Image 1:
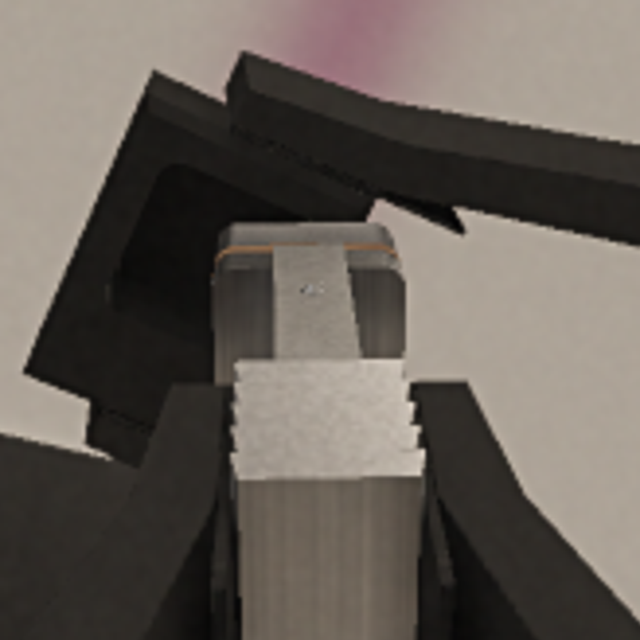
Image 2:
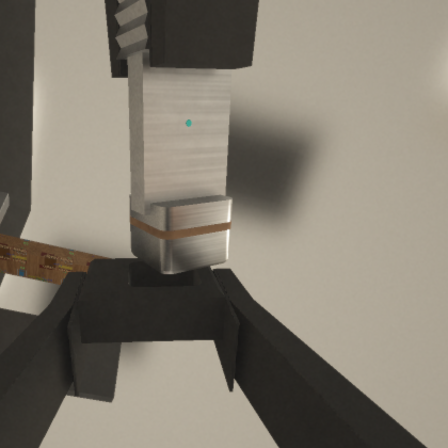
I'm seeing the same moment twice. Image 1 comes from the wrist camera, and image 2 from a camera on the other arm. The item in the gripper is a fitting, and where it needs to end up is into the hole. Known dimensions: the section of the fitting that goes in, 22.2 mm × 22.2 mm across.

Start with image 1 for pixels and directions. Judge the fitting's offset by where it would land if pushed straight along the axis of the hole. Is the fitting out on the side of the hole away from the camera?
Yes
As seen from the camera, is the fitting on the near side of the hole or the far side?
far
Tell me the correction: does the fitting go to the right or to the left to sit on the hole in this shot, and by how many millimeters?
To the left, 12.4 millimeters
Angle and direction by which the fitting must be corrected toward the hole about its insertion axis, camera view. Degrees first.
26° clockwise
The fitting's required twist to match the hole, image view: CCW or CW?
CW
